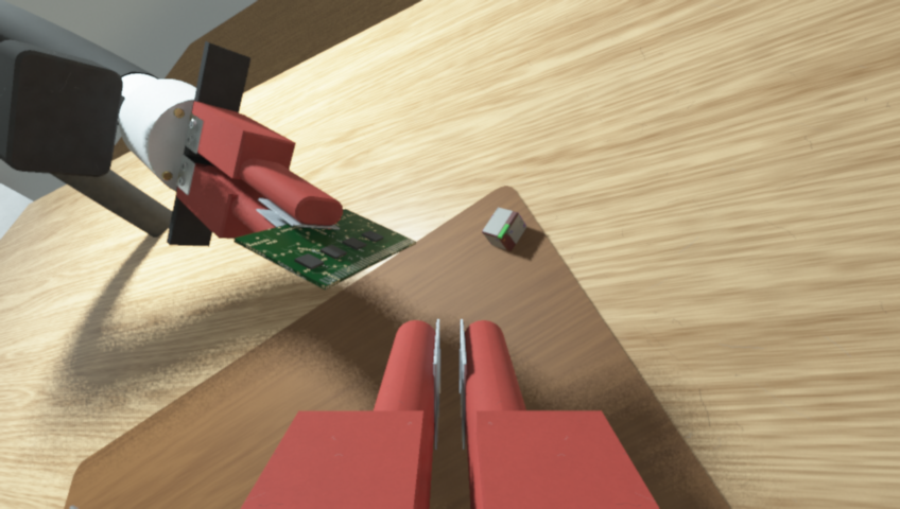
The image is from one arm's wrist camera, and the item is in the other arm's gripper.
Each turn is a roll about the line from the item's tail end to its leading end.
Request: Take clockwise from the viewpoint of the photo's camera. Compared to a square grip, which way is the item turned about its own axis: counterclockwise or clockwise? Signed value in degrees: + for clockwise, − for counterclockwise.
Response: -7
